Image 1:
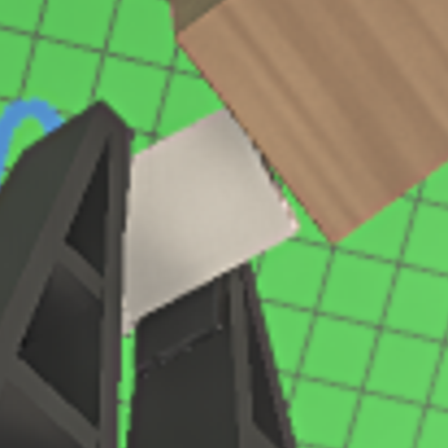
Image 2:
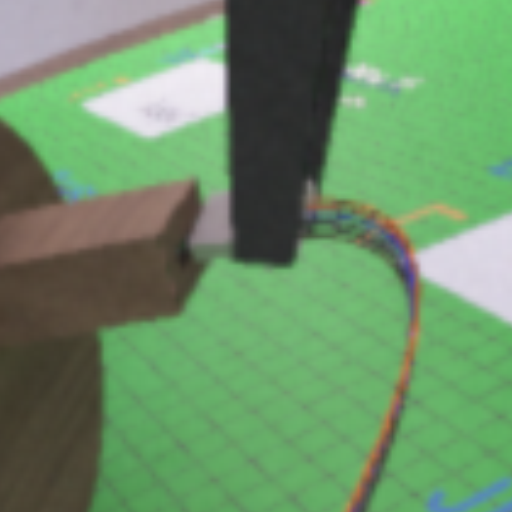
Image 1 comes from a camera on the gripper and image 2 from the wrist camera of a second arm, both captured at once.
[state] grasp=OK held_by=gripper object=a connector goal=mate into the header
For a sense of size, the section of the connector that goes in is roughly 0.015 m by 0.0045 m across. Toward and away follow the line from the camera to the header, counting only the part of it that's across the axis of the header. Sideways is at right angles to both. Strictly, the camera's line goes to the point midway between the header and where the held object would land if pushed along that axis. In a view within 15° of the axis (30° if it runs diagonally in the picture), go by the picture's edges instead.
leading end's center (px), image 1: [267, 164]
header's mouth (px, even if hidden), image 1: [244, 113]
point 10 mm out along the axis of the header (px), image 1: [171, 168]
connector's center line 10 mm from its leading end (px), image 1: [186, 207]
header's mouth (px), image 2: [189, 243]
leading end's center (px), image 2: [201, 226]
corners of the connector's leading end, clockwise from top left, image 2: [208, 192], [215, 208], [194, 261], [186, 245]
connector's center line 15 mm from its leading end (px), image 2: [269, 220]
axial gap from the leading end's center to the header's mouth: 0.12 cm
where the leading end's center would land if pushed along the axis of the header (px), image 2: [196, 227]
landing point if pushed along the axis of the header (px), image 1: [276, 157]

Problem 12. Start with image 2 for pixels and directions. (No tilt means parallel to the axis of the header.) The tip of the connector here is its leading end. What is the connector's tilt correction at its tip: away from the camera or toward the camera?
The tip needs 7° toward the camera.

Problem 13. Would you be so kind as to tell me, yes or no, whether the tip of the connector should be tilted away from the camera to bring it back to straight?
No

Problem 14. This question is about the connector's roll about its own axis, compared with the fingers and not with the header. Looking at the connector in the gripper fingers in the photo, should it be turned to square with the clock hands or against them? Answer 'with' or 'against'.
with

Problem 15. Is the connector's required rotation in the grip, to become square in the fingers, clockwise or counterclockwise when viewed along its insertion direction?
Clockwise

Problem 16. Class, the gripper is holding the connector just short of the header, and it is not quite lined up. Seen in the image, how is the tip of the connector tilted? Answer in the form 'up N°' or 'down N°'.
up 4°

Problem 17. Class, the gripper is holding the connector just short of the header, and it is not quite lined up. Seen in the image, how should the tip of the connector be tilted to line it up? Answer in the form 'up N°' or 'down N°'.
down 4°

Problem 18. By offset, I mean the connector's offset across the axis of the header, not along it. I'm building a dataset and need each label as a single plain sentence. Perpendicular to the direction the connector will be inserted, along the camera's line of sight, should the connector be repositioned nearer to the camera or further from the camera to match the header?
It should be repositioned nearer to the camera.

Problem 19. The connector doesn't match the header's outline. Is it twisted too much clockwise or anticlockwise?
anticlockwise

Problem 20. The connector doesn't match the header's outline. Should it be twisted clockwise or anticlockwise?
clockwise
